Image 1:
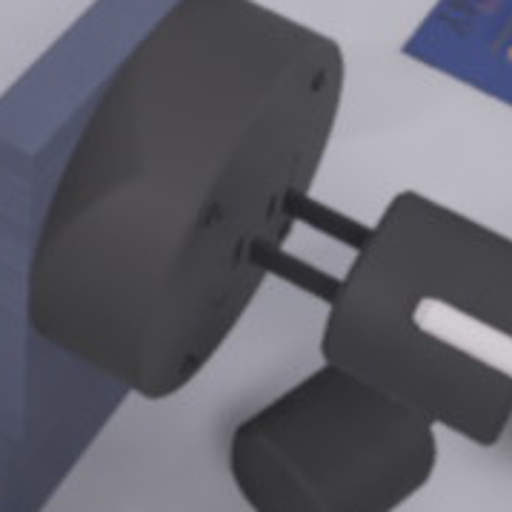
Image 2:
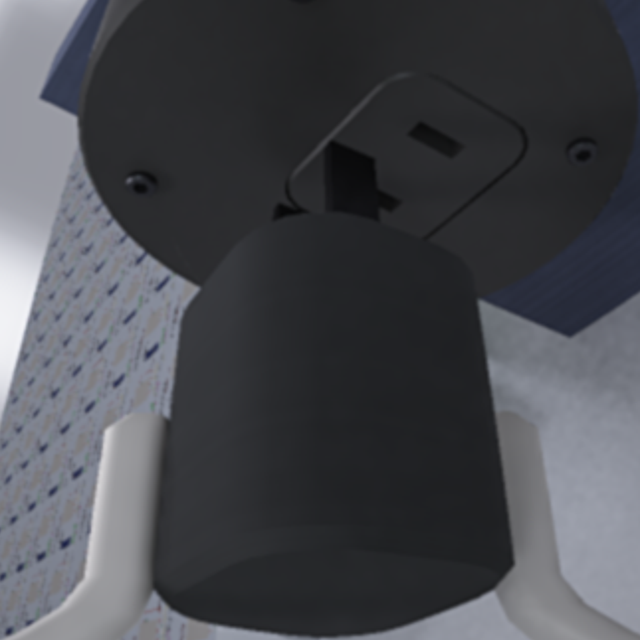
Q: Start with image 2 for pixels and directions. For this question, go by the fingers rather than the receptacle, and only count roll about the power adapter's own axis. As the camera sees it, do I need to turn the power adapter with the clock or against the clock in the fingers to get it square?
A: against

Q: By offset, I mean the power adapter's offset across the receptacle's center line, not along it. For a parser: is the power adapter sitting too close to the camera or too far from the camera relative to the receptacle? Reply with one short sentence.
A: It is too close to the camera.

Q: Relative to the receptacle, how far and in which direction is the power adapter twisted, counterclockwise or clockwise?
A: It's twisted 4.4° counterclockwise.

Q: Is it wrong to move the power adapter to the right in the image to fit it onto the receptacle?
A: No

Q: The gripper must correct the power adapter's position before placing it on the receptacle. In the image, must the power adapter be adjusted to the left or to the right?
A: To the right

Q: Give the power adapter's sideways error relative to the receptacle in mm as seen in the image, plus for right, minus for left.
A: -10.6 mm
